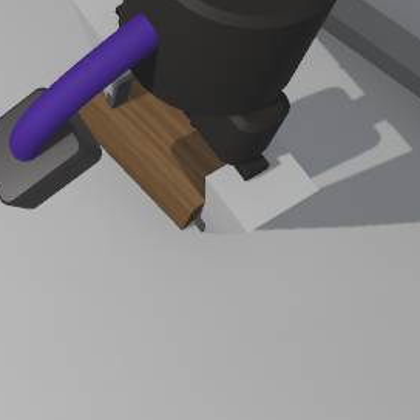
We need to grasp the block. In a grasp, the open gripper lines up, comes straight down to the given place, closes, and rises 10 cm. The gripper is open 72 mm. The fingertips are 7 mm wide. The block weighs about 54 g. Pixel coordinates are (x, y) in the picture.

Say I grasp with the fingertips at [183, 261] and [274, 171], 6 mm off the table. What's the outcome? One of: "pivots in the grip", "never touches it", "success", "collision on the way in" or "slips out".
never touches it
